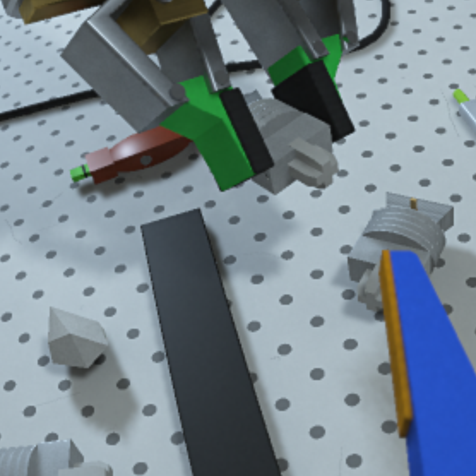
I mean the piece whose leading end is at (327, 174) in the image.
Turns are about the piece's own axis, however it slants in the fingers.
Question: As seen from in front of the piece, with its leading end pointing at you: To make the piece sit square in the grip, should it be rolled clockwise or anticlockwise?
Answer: clockwise
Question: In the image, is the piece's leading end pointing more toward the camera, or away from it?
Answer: toward
